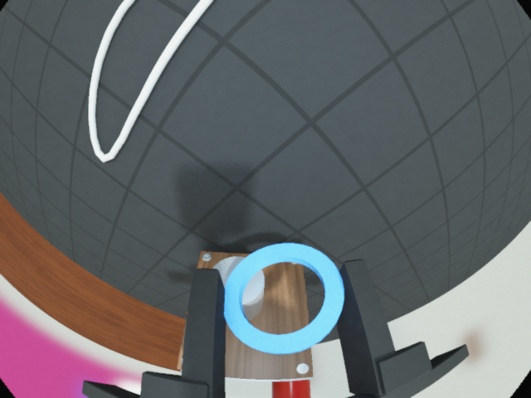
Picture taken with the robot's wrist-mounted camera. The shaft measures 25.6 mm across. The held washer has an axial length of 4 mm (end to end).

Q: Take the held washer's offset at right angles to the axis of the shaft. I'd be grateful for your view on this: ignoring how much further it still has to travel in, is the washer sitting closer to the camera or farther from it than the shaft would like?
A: closer
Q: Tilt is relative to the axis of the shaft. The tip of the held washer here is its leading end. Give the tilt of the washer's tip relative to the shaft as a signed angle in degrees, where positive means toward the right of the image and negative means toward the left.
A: +14°
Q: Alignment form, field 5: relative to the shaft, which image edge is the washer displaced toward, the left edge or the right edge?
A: Right edge
